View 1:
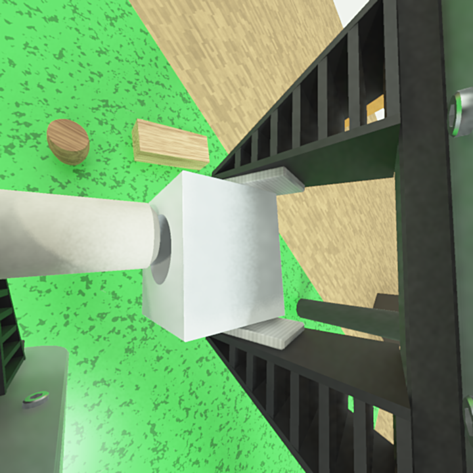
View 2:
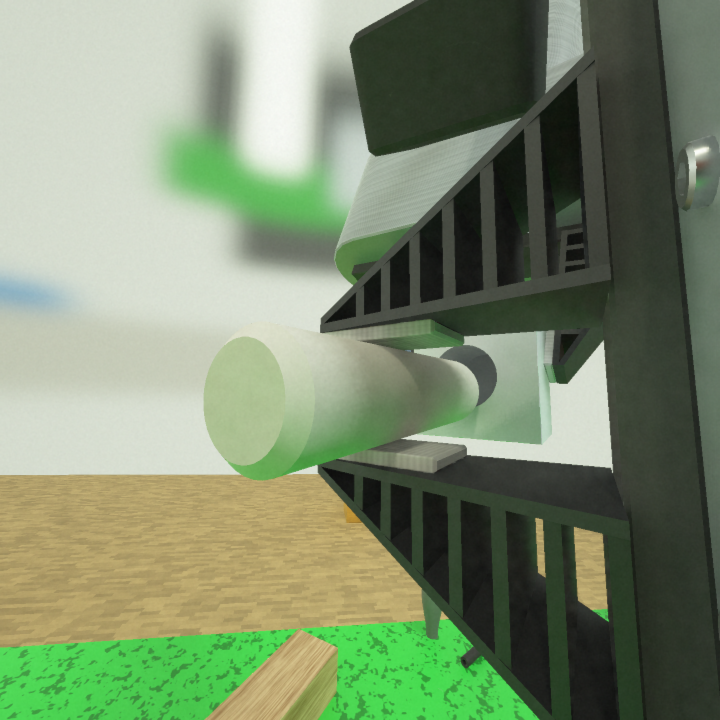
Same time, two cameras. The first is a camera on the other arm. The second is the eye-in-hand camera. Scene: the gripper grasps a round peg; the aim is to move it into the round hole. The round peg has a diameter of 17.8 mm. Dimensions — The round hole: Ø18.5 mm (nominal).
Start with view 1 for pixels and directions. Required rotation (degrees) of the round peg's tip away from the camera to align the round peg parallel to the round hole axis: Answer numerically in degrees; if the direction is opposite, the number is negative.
1
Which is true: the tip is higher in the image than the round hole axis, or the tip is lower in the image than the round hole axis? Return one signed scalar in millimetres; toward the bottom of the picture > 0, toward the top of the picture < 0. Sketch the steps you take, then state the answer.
Tip at [152, 235], round hole at [159, 249]
Gap along the axis ≈ 0.4 mm
Pushed straight in, it lands at [154, 235]
Its miss has a component of 13.3 px toward the top of the picture
Scale that way ≈ 3.67 px/mm
Offset = 13.3 / 3.67 = 3.6 mm
So: -3.6
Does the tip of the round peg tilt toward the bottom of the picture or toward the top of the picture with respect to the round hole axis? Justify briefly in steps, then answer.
Tip at [152, 235]
20 mm back along its center line: [60, 234]
If it were straight, that would be at [60, 231]
The difference has a component of 3.0 px toward the bottom of the picture
At about 4.44 px/mm, that's 3.0 / 4.44 = 0.7 mm
Its back end leans asin(0.7 / 20) = 2° that way, so its tip points toward the top of the picture
So: up
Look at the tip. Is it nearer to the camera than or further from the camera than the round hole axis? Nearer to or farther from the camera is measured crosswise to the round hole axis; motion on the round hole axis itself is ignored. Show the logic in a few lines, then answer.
View 1: tip at [152, 235], round hole at [159, 249]
View 2: tip at [449, 390], round hole at [463, 376]
Let g be the gap along the axis, d the offset away from view 1's camera, and s the offset downward in view 1
s ≈ -3.6 mm
In view 1 it looks 1.7 mm out along the axis: 0.96 g + 0.29 d + 0.01 s = 1.7
In view 2 it looks 4.9 mm across the axis (down is positive): 1.0 d - 0.06 s = 4.9
Solving: g = 0.4 mm, d = 4.7 mm
So: further
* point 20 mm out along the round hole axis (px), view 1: [61, 248]
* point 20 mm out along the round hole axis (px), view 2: [437, 372]
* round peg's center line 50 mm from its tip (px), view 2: [354, 395]
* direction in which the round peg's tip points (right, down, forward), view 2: [0.54, 0.07, 0.84]
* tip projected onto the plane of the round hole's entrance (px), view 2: [449, 391]
